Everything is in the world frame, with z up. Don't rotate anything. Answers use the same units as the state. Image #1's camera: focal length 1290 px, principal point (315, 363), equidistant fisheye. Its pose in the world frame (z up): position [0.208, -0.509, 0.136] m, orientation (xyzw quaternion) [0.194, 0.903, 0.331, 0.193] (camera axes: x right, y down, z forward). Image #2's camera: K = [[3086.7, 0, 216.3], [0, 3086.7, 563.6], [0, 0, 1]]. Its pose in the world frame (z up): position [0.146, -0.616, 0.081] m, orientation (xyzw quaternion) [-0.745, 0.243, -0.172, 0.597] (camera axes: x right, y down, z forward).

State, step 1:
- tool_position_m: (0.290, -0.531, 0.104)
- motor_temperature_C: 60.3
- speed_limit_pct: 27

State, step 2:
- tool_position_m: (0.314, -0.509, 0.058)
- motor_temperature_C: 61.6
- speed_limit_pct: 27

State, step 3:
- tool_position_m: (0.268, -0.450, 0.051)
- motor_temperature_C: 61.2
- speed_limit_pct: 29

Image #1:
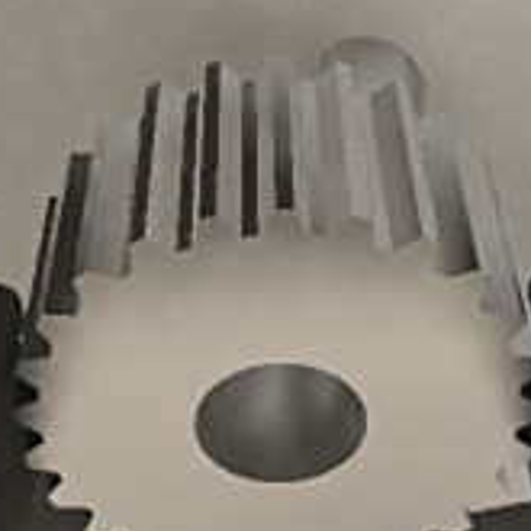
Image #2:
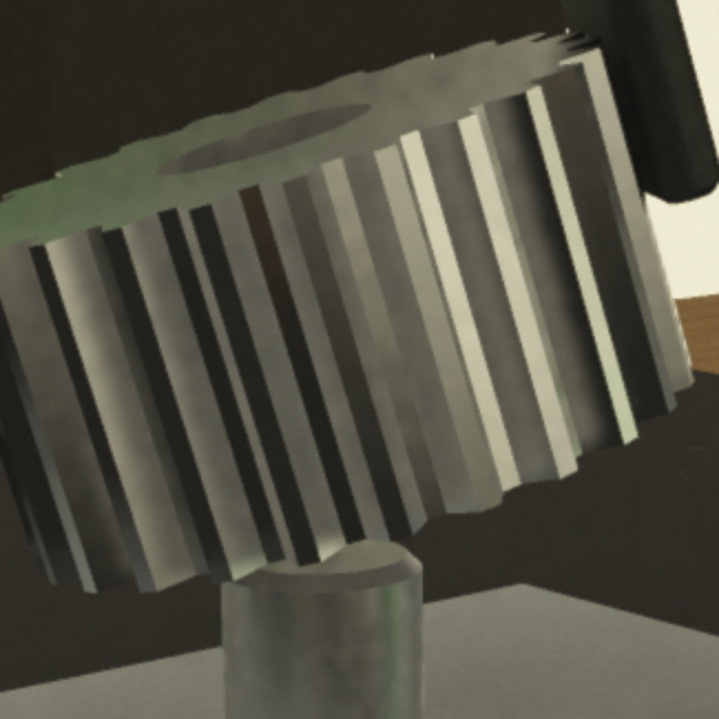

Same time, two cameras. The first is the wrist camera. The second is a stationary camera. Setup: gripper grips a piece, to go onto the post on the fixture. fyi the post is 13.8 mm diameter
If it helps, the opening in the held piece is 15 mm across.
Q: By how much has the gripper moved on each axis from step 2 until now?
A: (-0.046, 0.059, -0.007)
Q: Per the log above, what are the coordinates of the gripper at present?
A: (0.268, -0.450, 0.051)
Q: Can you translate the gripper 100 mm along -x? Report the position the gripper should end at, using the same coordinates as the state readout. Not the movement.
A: (0.168, -0.450, 0.051)
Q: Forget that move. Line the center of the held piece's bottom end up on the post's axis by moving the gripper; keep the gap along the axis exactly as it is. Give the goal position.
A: (0.265, -0.449, 0.051)
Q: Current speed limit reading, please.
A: 29%
